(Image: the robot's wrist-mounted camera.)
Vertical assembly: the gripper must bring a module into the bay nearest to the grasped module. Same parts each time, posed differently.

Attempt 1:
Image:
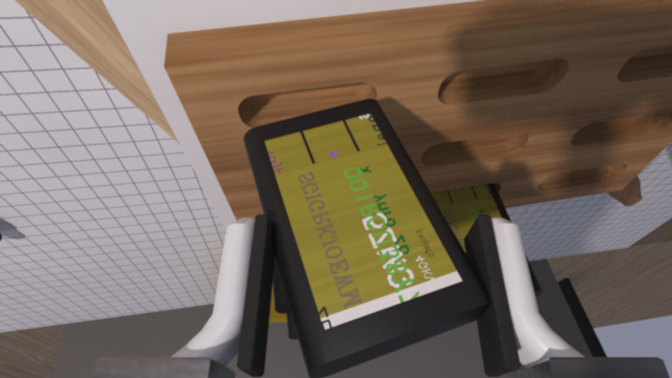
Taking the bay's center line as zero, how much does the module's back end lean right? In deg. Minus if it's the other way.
10
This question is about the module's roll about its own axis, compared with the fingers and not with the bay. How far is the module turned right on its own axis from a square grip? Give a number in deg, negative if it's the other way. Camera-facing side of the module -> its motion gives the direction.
-1
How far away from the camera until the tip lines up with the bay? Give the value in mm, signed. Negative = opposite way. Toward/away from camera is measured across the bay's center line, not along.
5.9
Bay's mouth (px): (309, 106)
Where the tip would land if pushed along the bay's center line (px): (307, 89)
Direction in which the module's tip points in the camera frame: [-0.33, -0.77, 0.55]

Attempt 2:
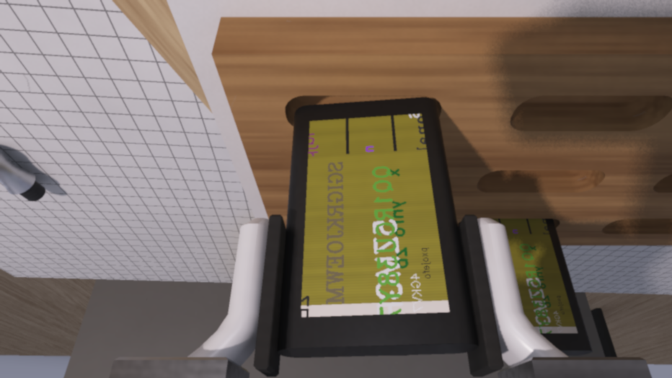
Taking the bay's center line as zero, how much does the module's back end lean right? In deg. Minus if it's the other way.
1
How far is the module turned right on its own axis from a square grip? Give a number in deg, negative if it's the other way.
-5
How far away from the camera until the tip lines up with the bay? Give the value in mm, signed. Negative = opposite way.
0.9
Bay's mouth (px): (363, 114)
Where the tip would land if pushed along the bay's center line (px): (365, 111)
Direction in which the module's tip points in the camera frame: [-0.01, -0.85, 0.52]

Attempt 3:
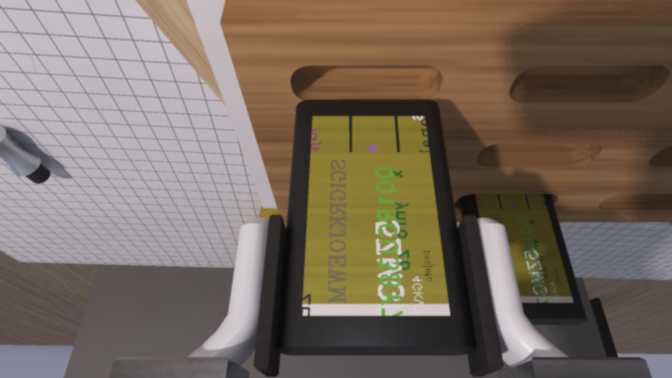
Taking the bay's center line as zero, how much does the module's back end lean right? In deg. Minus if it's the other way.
0
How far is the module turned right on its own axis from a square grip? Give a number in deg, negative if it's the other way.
0
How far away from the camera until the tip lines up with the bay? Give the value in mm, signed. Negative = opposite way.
0.0
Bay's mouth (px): (366, 85)
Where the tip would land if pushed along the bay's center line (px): (366, 85)
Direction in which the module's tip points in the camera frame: [0.00, -0.86, 0.50]

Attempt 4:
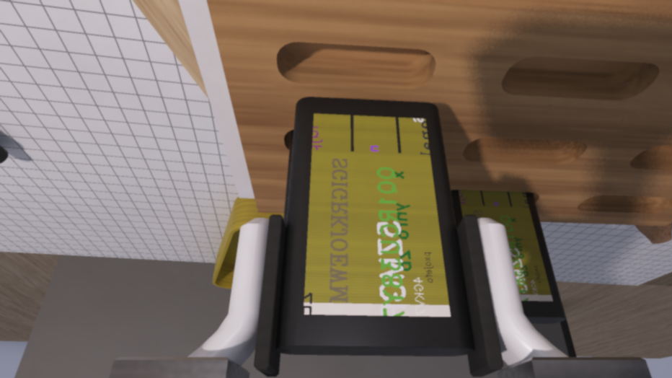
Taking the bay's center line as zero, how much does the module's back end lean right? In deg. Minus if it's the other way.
0
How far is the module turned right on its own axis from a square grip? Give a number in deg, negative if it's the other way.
4
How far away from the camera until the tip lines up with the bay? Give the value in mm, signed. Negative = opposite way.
-5.7
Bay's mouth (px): (356, 67)
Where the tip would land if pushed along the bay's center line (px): (366, 84)
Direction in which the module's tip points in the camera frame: [0.00, -0.86, 0.50]

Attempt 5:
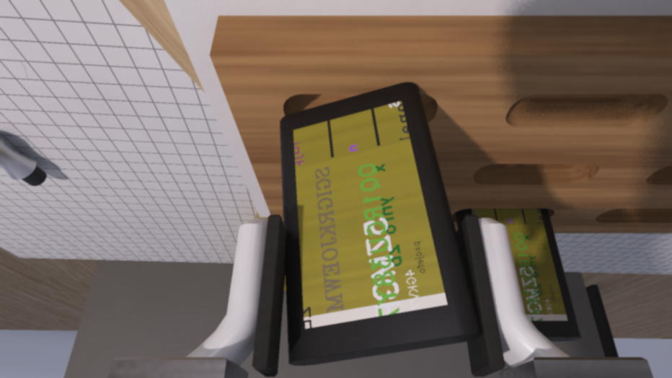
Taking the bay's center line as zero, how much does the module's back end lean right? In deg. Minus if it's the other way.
6
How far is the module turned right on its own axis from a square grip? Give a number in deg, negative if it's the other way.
-16
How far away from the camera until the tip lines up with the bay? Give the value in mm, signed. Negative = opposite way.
3.0
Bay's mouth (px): (360, 111)
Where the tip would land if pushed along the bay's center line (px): (348, 103)
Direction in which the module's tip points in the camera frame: [-0.11, -0.87, 0.48]

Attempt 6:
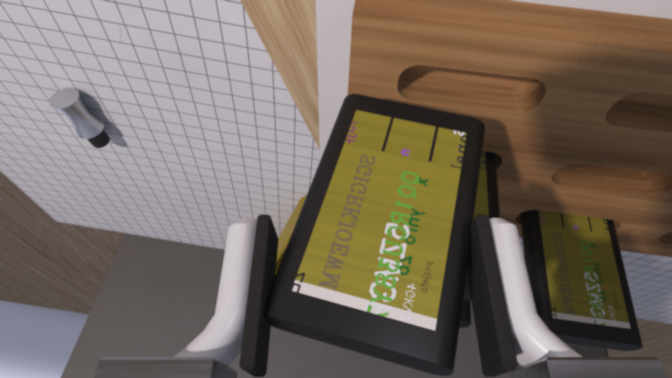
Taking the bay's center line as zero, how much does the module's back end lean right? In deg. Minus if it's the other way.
-8
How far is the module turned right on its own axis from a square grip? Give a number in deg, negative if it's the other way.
0
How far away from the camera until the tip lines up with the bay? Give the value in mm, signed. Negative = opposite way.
5.4
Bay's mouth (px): (469, 90)
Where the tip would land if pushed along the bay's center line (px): (414, 77)
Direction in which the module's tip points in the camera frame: [0.27, -0.82, 0.51]

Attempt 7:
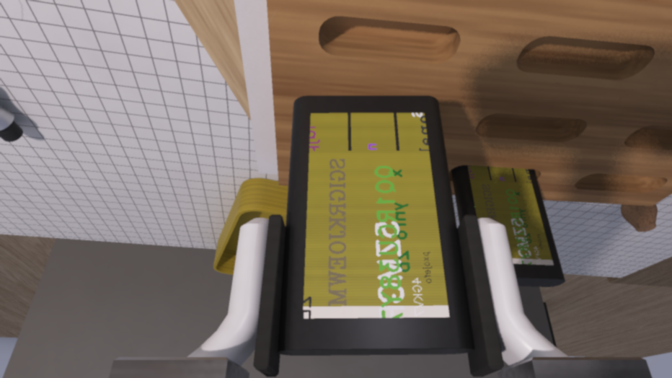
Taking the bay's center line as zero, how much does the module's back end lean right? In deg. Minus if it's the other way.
0
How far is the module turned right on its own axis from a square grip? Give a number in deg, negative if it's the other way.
0
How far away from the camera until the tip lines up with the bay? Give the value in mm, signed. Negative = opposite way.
1.2
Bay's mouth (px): (389, 41)
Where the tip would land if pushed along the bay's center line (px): (363, 40)
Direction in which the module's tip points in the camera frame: [-0.01, -0.89, 0.46]

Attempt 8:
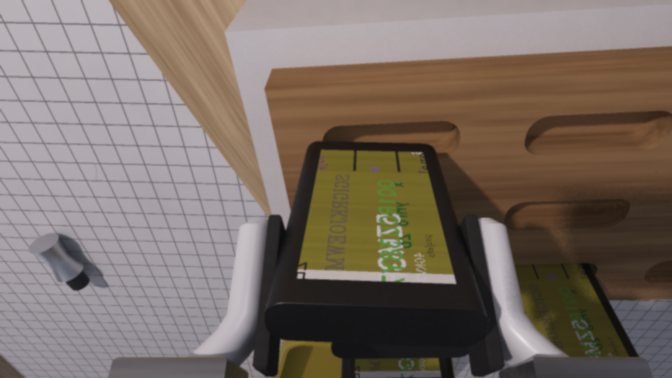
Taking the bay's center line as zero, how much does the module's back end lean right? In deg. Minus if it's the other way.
0
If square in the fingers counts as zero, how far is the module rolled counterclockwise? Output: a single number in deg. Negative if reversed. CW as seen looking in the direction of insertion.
0
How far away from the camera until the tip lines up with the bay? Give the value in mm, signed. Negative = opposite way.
0.8
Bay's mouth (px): (390, 143)
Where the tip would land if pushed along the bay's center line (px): (370, 142)
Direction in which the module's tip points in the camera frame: [0.04, -0.55, 0.83]
